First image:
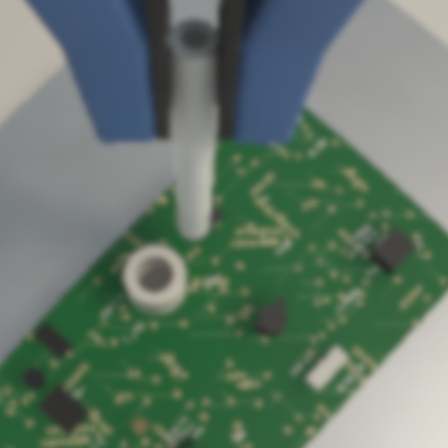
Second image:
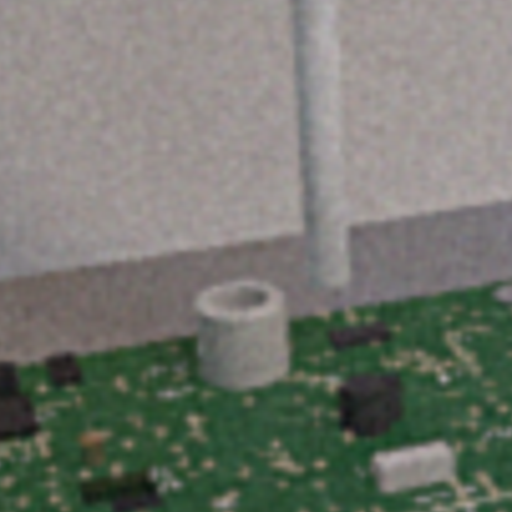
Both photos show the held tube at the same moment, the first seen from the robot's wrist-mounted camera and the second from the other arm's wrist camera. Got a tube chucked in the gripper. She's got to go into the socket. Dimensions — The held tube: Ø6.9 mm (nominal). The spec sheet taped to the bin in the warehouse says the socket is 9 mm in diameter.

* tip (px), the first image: (193, 224)
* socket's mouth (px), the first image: (154, 274)
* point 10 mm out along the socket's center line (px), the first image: (152, 263)
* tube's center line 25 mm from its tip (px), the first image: (193, 187)
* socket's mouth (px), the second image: (239, 298)
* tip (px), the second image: (327, 279)
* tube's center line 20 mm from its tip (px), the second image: (321, 162)
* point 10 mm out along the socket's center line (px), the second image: (235, 240)
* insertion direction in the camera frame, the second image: [0.00, 0.91, 0.41]
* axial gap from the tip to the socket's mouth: 0.1 mm
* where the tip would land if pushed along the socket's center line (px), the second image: (328, 279)
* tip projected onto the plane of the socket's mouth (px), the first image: (193, 225)
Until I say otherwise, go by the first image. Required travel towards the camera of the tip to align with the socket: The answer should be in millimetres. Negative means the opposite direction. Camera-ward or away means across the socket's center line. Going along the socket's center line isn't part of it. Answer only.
11.1
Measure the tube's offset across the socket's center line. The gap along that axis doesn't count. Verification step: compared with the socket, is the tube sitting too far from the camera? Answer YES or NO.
YES
